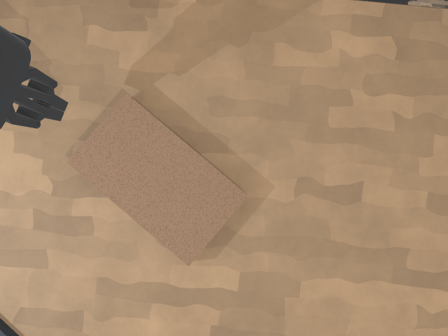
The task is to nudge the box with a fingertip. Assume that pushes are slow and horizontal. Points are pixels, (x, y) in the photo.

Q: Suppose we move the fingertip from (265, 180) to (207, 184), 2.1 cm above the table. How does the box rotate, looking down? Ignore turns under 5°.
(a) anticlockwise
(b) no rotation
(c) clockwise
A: c
